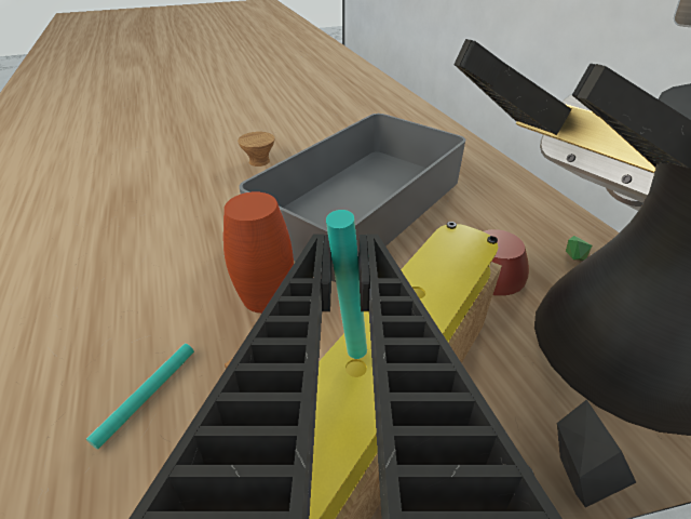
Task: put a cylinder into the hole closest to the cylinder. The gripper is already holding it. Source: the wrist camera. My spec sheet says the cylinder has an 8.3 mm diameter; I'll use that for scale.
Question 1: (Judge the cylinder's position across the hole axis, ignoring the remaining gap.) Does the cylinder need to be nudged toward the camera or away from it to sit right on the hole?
Toward it

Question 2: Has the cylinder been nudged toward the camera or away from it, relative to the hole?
Away from it

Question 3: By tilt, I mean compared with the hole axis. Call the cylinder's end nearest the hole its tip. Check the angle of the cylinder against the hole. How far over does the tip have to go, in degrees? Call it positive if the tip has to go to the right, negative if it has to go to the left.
-5°

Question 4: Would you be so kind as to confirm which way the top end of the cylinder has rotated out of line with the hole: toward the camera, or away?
Toward

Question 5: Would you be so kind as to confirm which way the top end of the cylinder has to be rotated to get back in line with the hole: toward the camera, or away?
Away

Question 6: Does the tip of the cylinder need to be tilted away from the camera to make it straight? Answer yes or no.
no
